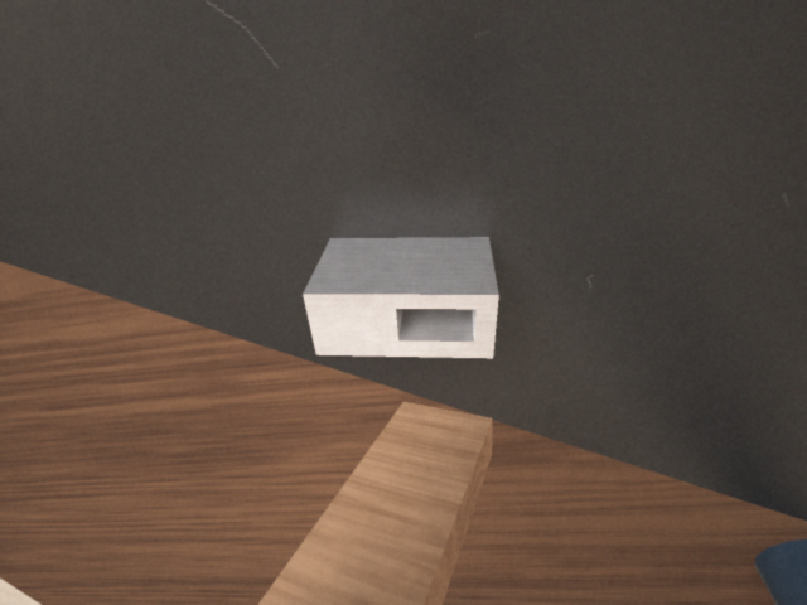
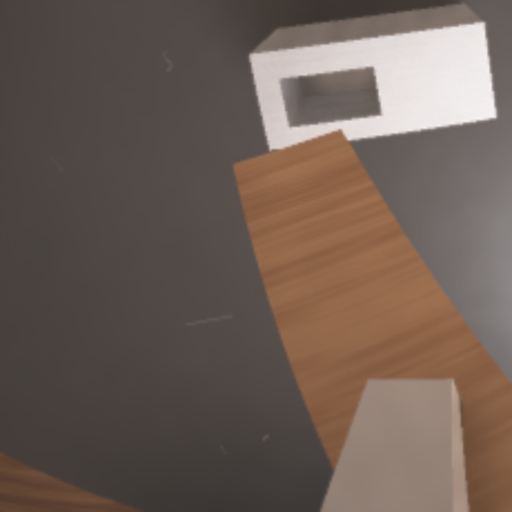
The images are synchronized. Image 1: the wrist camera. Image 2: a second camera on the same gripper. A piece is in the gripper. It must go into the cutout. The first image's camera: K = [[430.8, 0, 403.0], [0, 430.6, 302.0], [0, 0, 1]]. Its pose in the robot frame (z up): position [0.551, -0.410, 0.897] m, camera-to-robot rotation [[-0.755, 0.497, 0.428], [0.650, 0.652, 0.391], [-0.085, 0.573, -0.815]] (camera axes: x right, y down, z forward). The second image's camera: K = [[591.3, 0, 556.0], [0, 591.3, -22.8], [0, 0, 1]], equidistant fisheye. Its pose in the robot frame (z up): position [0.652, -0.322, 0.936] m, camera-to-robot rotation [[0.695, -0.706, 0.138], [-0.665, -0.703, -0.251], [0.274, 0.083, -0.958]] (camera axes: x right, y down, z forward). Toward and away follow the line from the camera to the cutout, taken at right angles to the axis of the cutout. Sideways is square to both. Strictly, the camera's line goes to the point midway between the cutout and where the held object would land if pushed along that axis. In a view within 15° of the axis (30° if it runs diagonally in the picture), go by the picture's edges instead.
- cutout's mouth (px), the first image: (435, 325)
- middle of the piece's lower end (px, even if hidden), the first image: (447, 425)
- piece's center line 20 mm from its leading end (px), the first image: (418, 481)
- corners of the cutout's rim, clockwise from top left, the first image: (396, 308), (476, 309), (474, 341), (398, 340)
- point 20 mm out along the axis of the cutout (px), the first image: (434, 366)
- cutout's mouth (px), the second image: (330, 97)
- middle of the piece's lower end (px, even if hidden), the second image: (294, 166)
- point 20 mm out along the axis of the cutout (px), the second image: (322, 121)
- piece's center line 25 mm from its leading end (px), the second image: (327, 244)
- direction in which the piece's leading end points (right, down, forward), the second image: [-0.56, -0.26, 0.78]
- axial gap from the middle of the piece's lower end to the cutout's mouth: 42.8 mm
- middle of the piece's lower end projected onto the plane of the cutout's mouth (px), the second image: (317, 104)
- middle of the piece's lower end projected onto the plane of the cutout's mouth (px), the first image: (447, 322)
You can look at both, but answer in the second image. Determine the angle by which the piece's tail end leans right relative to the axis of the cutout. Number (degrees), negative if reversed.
21.8
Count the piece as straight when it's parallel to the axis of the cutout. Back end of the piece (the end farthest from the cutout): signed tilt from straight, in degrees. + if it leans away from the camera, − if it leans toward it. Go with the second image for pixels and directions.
2.6°
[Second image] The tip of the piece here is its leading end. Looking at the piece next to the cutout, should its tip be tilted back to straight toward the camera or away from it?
Its tip should be tilted back away from the camera.
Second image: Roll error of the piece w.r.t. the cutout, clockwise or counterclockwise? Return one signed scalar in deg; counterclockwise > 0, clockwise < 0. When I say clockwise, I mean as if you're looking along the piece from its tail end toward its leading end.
4.1
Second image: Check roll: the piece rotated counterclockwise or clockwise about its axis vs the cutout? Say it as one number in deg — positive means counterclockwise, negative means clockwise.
4.1
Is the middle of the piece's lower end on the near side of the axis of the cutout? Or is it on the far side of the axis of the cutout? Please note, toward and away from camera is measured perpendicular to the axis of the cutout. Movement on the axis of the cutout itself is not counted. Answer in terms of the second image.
far side
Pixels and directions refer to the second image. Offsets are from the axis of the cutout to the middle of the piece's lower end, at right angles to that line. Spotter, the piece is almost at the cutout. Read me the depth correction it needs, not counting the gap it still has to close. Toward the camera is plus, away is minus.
+3.2 mm
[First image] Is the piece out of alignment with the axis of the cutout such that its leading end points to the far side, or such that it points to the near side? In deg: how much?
13.2° to the far side
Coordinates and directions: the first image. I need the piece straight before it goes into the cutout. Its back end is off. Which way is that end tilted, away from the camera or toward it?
Toward the camera.
